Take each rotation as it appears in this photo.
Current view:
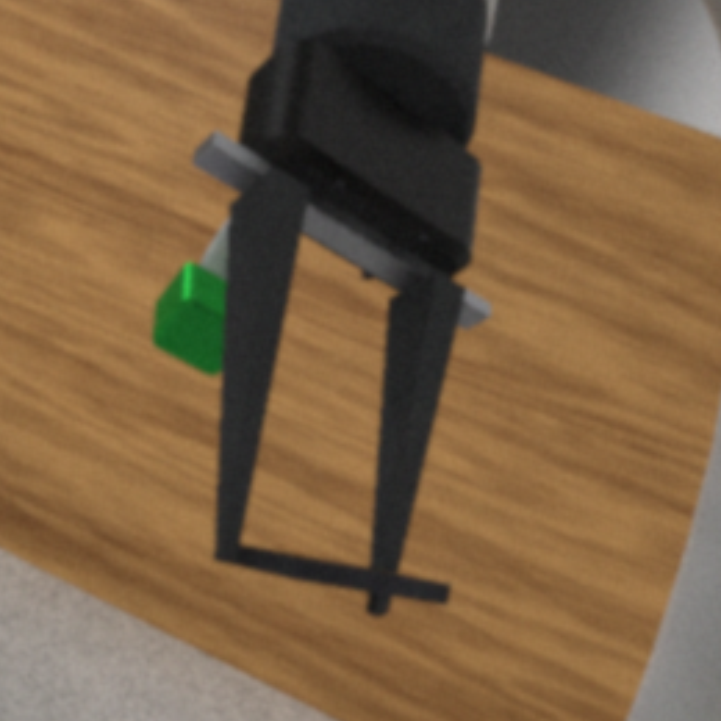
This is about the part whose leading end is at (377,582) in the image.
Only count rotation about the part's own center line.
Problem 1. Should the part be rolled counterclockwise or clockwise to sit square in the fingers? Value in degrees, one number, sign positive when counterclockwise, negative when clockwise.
-10
